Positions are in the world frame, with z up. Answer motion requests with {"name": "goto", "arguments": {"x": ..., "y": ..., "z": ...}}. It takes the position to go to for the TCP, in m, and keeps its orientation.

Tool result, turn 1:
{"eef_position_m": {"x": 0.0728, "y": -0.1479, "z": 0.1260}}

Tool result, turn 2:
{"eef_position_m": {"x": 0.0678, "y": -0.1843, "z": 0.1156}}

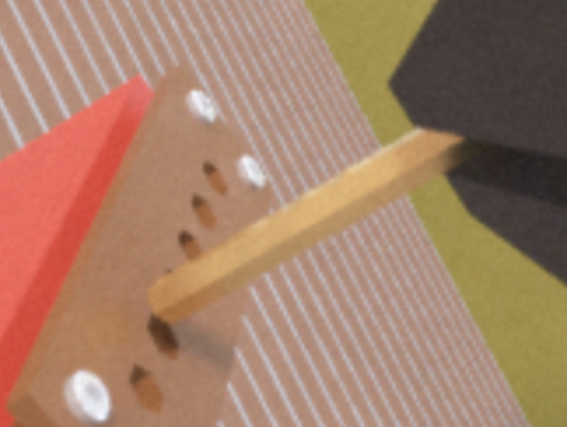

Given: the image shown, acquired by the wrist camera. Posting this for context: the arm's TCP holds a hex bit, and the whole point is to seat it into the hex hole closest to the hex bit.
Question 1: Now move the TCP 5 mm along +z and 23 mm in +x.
{"name": "goto", "arguments": {"x": 0.0908, "y": -0.1843, "z": 0.1206}}
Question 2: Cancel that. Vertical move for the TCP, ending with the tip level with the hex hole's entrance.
{"name": "goto", "arguments": {"x": 0.0678, "y": -0.1843, "z": 0.1134}}
